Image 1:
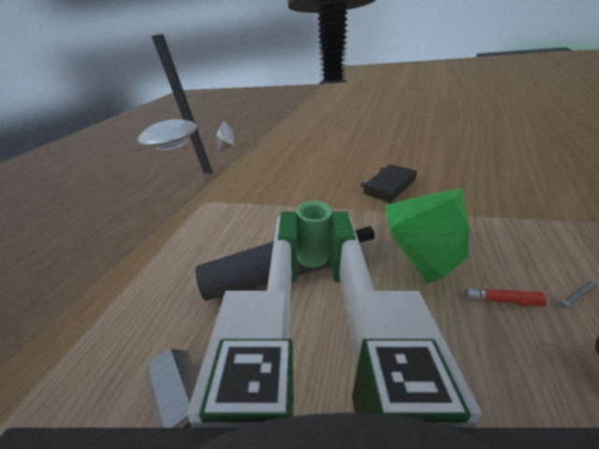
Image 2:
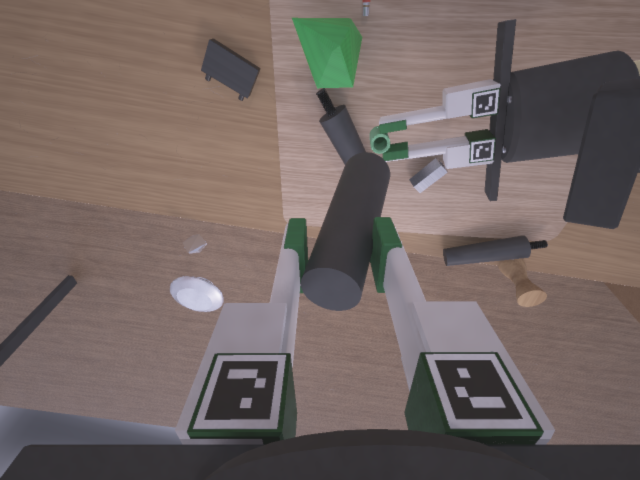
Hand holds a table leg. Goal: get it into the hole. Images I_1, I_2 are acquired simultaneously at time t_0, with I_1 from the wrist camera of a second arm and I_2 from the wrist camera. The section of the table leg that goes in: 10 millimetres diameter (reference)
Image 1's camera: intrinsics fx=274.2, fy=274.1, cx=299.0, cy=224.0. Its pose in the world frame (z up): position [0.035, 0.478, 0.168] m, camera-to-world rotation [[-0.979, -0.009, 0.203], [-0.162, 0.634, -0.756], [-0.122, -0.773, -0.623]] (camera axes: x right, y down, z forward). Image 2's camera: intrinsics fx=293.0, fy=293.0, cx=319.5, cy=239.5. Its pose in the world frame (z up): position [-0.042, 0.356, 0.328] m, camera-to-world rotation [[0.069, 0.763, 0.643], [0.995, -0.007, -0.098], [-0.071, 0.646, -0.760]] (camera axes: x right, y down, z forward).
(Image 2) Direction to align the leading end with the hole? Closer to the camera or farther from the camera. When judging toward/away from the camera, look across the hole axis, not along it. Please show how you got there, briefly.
Image 2: leading end at [371, 159], hole at [380, 144]
Image 1: leading end at [332, 83], hole at [314, 210]
Let g be the gap along the axis, d the offset away from image 2's camera, and s the offset to the right in image 2
s ≈ -8.2 mm
In image 2 it looks 7.7 mm out along the axis: 0.28 g + 0.96 d + 0.06 s = 7.7
In image 1 it looks 45.2 mm out along the axis: 0.82 g - 0.06 d - 0.57 s = 45.2
Solving: g = 49.0 mm, d = -5.8 mm
Final answer: farther

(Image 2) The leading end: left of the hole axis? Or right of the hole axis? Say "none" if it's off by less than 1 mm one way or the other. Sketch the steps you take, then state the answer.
Leading end at [371, 159], hole at [380, 144]
Gap along the axis ≈ 49.1 mm
Pushed straight in, it lands at [368, 139]
Its miss has a component of 10.6 px left
Scale that way ≈ 1.29 px/mm
Offset = 10.6 / 1.29 = 8.2 mm
Final answer: left

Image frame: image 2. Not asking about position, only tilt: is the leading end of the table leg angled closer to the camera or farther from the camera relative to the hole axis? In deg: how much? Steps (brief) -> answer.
Leading end at [371, 159]
50 mm back along its center line: [359, 198]
If it were straight, that would be at [374, 190]
The difference has a component of 4.9 px farther from the camera
At about 1.74 px/mm, that's 4.9 / 1.74 = 2.8 mm
Its tail end leans asin(2.8 / 50) = 3° that way, so its leading end points closer to the camera
Final answer: 3° closer

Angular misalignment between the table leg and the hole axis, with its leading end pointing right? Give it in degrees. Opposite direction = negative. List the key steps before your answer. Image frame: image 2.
Leading end at [371, 159]
50 mm back along its center line: [359, 198]
If it were straight, that would be at [374, 190]
The difference has a component of 16.9 px left
At about 1.93 px/mm, that's 16.9 / 1.93 = 8.8 mm
Its tail end leans asin(8.8 / 50) = 10° that way, so its leading end points right
Final answer: 10
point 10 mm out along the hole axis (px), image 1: [315, 190]
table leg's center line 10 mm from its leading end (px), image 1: [332, 49]
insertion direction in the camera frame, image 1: [0.00, 0.78, 0.62]
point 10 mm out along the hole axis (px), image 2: [381, 147]
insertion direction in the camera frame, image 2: [0.11, -0.55, 0.83]
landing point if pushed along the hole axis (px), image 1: [324, 199]

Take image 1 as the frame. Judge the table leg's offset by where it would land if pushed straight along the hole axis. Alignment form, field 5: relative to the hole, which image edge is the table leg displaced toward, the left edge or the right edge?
Right edge

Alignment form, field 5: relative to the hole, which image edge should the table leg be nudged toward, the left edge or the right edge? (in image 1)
Left edge
